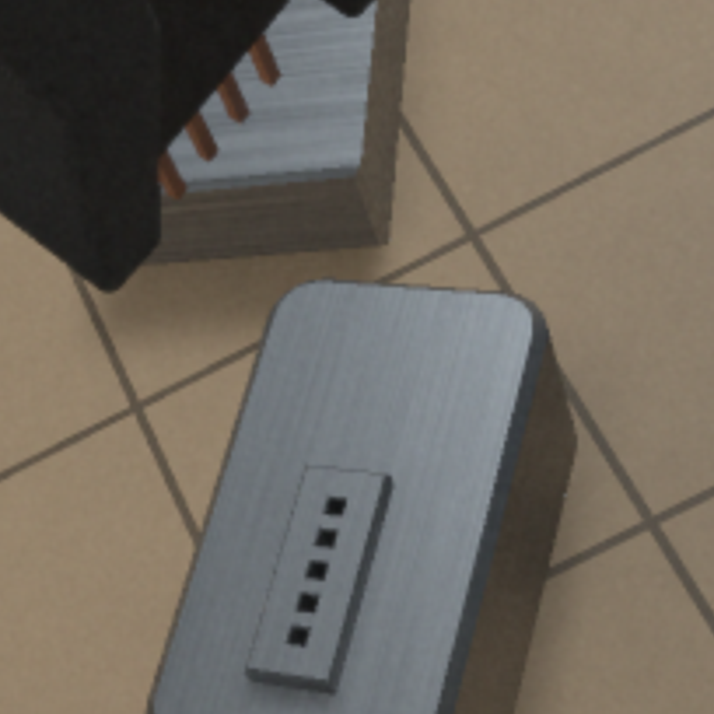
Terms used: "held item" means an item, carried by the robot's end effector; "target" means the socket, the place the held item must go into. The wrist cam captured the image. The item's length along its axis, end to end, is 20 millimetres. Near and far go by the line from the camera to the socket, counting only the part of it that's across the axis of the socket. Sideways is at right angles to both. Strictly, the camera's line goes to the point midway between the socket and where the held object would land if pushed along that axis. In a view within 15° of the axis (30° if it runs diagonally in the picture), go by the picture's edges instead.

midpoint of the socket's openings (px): [316, 570]
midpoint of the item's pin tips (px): [209, 153]
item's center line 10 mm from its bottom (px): [165, 64]
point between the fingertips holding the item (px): [153, 48]
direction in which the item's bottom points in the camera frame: [0.30, 0.42, 0.86]
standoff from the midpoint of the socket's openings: 64.4 mm
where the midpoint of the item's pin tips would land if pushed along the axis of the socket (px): [403, 575]
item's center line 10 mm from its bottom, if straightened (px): [165, 58]

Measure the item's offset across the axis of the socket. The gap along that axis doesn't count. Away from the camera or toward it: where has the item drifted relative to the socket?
Toward it

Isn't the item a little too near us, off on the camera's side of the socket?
Yes

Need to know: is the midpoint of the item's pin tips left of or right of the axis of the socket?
right

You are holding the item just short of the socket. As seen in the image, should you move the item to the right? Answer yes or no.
No

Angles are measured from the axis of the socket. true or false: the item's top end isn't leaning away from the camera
true

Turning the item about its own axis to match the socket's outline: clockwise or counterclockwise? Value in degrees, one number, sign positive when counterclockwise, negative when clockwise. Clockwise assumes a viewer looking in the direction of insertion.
+24

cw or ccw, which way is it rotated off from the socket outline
cw
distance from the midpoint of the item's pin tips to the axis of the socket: 8.5 mm
